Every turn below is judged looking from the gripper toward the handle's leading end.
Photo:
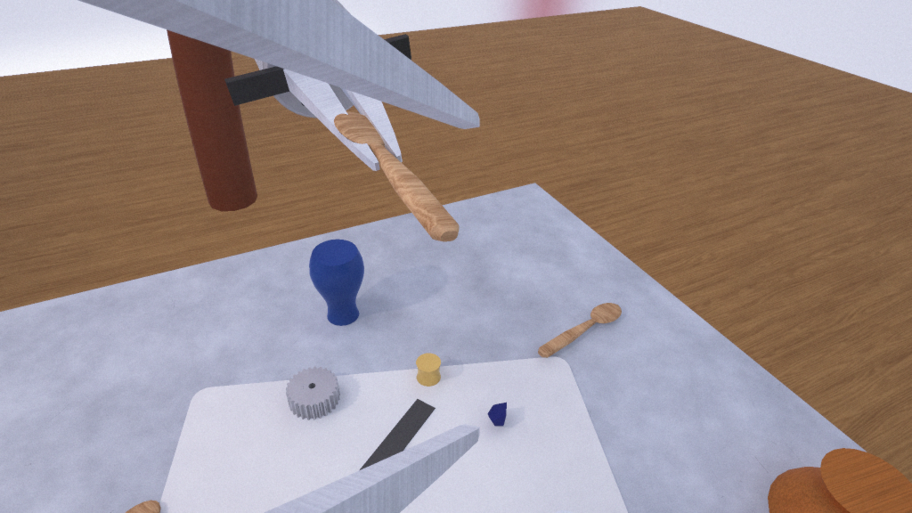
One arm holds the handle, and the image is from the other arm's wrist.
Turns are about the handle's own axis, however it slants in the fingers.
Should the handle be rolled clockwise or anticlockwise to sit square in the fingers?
clockwise
